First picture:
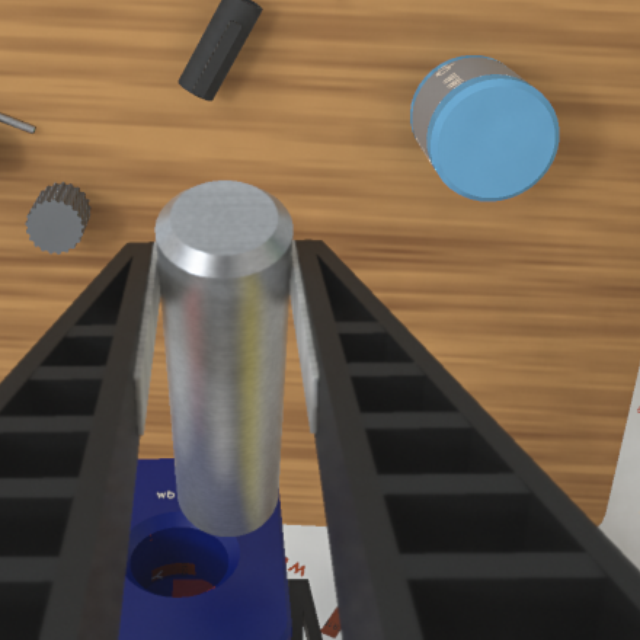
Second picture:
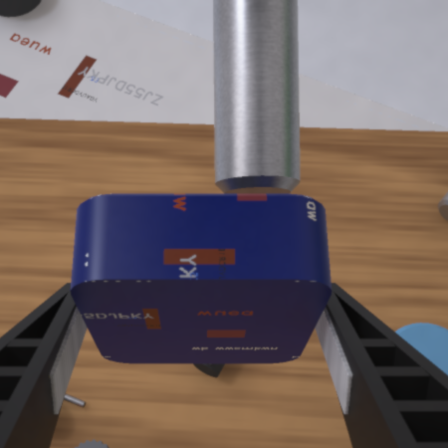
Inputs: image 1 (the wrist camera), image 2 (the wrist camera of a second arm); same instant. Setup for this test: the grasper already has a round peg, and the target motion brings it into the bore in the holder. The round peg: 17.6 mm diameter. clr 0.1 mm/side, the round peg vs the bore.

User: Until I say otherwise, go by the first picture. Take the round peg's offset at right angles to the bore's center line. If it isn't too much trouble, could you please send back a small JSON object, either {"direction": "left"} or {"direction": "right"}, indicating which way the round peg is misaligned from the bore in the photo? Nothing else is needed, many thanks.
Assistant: {"direction": "right"}
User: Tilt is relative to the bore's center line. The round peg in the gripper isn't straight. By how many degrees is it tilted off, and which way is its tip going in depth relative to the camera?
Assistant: 21°, tip away from the camera
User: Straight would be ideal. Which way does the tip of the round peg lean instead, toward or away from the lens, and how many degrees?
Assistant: Away from the lens, 21°
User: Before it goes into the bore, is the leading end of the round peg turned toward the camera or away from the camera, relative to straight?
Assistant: away
